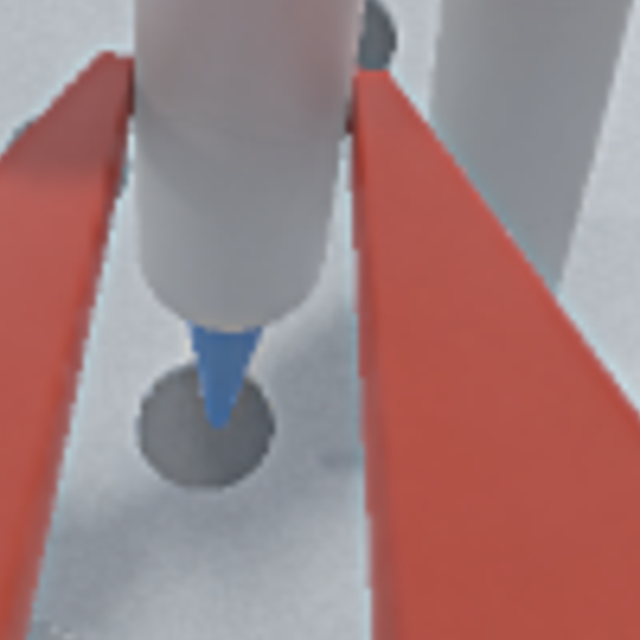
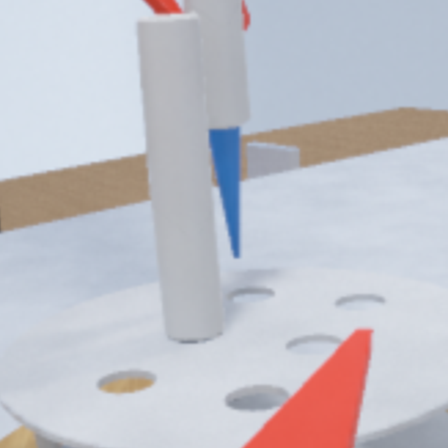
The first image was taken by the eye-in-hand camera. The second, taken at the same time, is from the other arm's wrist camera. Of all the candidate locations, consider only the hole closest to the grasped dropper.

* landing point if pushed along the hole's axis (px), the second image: (239, 294)
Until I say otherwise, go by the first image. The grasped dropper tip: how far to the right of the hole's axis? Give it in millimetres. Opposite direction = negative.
1
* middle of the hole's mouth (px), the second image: (250, 294)
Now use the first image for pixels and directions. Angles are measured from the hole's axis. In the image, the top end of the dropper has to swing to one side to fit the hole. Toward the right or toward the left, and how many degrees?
Toward the left, 4°
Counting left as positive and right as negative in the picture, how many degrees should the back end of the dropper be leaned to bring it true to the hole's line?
4°
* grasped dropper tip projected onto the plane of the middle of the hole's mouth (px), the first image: (221, 450)
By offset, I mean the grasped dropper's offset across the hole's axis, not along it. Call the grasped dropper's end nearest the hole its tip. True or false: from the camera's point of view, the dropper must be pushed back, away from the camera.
True
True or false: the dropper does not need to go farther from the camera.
False
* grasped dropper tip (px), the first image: (218, 418)
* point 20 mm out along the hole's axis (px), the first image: (195, 355)
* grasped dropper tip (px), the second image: (236, 257)
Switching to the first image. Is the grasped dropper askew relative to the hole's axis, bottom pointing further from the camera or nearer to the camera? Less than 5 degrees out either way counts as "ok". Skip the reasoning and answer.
ok
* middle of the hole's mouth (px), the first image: (204, 425)
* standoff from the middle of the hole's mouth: 10 mm
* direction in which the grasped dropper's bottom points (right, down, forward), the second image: [0.07, 0.96, 0.29]
